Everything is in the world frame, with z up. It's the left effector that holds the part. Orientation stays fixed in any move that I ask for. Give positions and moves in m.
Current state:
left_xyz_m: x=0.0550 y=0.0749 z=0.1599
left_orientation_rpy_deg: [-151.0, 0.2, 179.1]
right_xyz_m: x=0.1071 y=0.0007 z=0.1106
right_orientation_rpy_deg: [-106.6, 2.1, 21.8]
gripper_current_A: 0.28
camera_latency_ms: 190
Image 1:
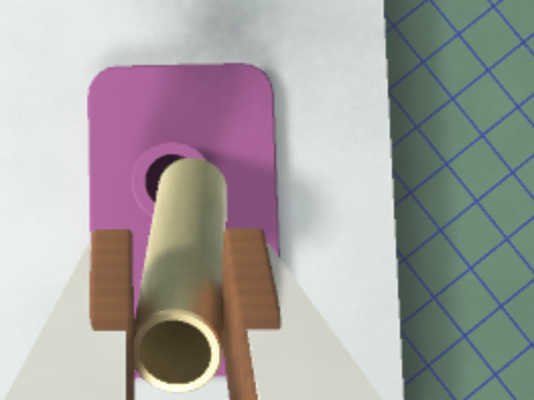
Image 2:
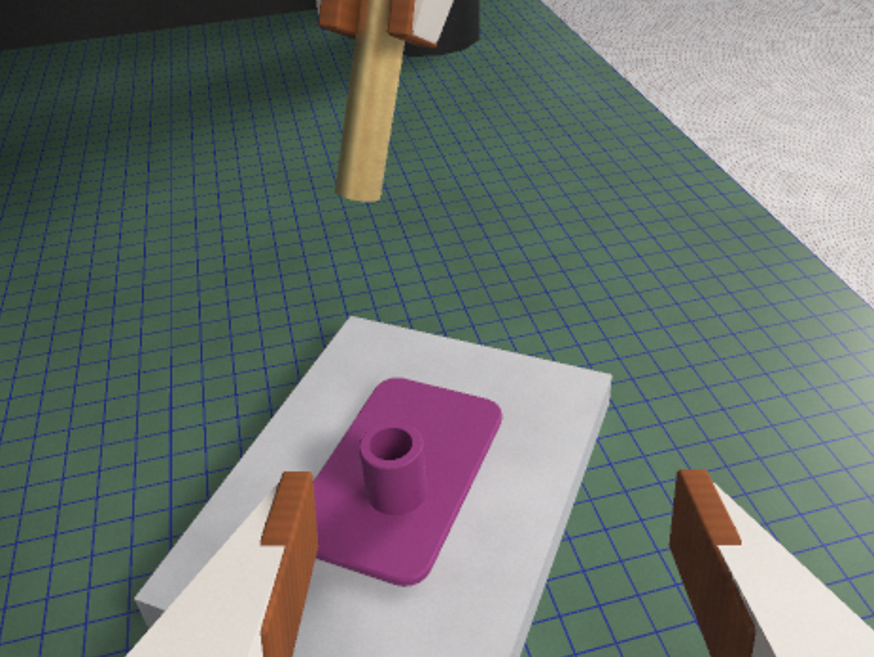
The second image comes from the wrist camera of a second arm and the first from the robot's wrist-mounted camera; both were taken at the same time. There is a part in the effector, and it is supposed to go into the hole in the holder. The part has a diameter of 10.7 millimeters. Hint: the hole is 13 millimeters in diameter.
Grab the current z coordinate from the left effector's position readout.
0.1599 m
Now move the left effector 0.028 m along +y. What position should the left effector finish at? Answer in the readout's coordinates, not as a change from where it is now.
x=0.0550 y=0.1029 z=0.1599
